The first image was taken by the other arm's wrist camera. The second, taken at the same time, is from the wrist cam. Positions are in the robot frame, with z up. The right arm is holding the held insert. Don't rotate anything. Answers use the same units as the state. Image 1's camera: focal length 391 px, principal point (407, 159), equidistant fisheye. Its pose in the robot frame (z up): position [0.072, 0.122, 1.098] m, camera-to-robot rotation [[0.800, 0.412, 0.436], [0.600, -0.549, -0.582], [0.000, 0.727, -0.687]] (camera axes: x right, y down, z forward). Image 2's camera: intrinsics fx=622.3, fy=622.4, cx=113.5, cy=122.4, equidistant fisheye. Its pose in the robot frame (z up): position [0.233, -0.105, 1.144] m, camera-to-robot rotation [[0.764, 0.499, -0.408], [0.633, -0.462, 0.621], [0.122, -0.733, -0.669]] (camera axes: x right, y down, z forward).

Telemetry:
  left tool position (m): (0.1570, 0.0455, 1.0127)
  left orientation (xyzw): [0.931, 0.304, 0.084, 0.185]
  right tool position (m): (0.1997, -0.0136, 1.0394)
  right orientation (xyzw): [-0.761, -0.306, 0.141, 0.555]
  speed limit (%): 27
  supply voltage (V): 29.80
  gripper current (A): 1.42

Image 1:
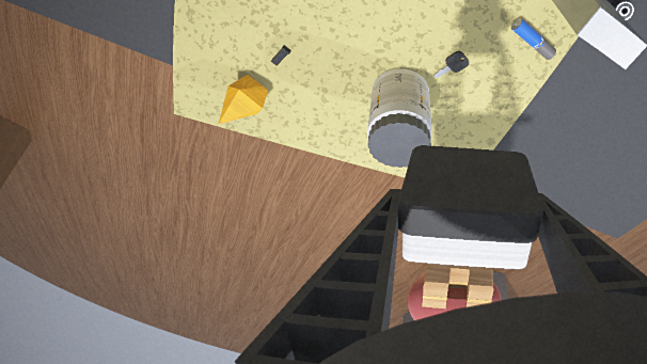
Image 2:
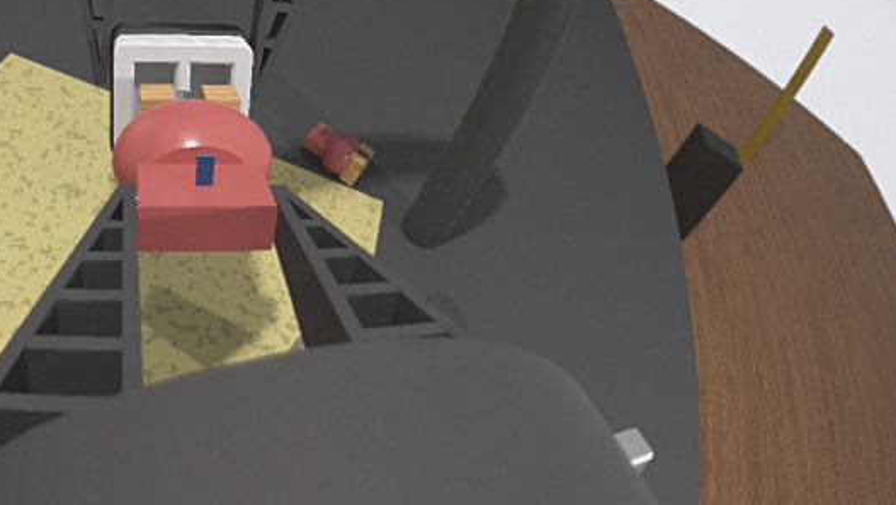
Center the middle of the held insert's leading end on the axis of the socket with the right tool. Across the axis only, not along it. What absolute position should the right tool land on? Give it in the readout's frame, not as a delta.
(0.2006, -0.0134, 1.0384)
